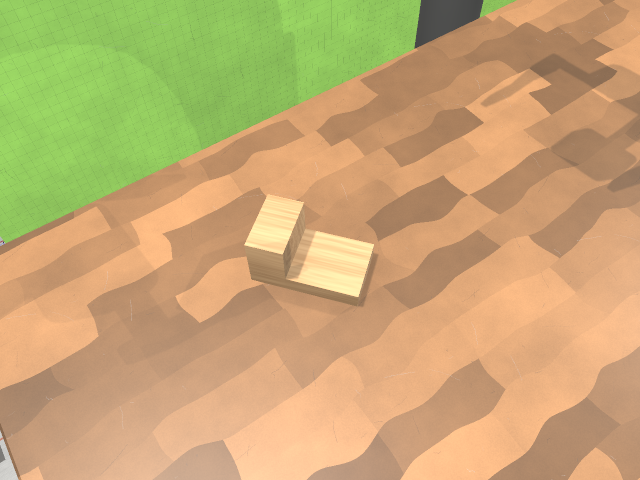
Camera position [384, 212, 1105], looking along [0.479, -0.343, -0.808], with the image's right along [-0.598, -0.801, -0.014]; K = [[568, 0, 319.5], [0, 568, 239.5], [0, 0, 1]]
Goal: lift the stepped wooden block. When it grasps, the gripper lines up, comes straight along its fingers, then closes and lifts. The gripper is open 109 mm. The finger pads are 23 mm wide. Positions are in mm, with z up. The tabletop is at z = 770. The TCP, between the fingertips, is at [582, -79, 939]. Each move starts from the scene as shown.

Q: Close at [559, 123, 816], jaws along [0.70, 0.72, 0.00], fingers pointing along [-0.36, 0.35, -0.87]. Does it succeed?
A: No

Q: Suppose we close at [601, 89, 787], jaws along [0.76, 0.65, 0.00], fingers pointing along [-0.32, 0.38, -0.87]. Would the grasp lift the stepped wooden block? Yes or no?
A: Yes
